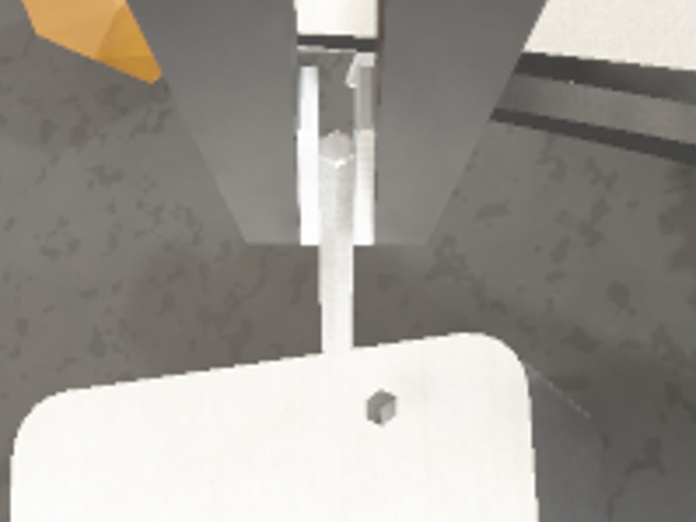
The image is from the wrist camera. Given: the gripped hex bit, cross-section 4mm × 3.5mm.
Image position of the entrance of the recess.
[381, 407]

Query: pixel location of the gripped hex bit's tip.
[336, 344]

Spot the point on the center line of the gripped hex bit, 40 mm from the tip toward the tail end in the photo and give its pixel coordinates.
[336, 179]

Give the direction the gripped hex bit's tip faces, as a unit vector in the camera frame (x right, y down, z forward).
[0.01, 0.48, 0.88]

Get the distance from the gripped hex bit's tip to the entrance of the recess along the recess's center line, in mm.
12.0 mm

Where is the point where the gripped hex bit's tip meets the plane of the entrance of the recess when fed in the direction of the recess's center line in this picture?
[374, 368]

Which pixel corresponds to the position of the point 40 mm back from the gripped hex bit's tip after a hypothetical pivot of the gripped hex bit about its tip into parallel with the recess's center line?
[177, 241]

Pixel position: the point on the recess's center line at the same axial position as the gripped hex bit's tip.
[343, 385]

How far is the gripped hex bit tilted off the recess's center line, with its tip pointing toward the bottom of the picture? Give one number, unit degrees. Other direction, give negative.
8

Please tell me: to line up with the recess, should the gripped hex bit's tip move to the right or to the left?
right

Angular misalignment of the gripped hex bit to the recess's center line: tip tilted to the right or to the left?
left

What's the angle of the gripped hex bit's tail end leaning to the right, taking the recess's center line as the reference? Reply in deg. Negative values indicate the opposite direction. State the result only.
23

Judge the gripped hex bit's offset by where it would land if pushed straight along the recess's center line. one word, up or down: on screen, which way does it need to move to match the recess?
down
